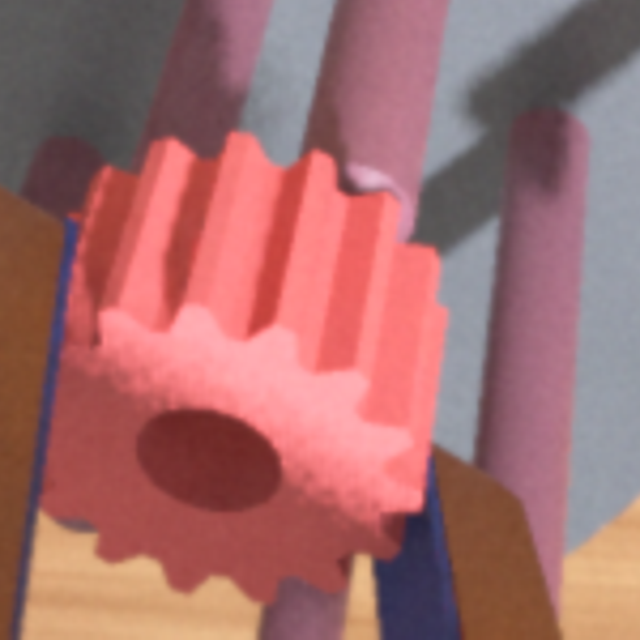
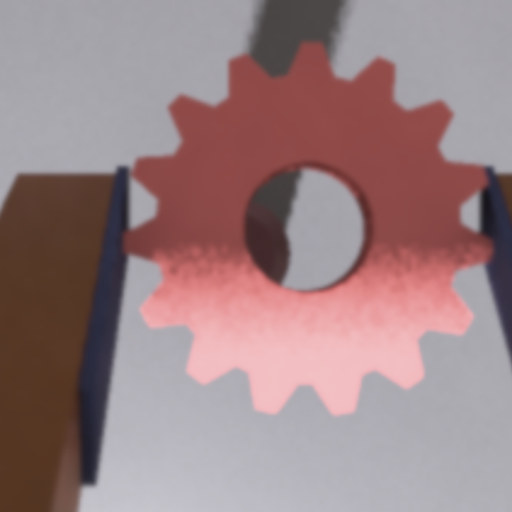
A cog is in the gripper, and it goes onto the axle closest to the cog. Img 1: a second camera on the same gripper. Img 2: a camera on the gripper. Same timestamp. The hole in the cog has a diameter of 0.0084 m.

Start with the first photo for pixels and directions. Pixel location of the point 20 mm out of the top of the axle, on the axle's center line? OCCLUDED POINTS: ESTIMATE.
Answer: (297, 484)
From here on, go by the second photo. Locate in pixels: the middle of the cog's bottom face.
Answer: (303, 229)
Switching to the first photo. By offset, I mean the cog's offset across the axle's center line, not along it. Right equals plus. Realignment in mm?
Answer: 5.1 mm
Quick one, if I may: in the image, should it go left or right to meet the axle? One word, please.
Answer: right
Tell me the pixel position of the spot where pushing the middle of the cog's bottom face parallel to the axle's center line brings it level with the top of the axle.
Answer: (271, 201)
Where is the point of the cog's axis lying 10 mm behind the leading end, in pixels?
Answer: (220, 413)
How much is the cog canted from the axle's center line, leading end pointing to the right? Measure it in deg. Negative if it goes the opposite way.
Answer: 0
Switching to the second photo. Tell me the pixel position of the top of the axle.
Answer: (235, 253)
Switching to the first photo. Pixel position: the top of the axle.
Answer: (348, 224)
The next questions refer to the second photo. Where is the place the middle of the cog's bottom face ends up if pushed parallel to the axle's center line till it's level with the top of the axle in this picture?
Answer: (301, 230)
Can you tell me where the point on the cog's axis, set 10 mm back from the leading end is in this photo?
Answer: (307, 228)
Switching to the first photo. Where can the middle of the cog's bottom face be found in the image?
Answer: (252, 282)
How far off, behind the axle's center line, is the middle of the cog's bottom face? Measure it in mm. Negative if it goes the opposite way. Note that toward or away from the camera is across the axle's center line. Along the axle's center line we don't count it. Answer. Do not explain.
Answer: -0.4
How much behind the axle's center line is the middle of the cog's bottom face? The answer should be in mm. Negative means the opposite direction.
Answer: -0.4
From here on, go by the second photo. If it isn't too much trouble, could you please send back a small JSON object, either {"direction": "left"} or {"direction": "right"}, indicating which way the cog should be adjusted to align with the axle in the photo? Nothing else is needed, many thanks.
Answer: {"direction": "left"}
